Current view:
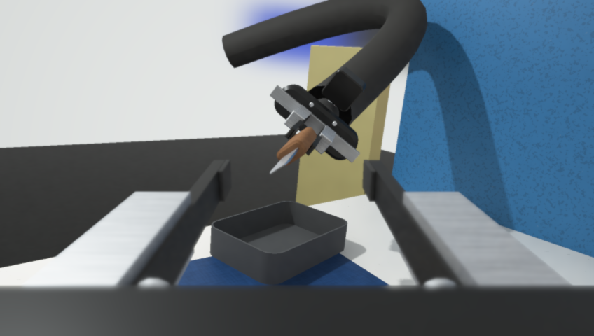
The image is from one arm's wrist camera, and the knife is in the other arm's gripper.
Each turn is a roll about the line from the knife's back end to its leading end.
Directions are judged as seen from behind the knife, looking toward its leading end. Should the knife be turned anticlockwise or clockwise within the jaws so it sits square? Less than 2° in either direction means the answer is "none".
clockwise
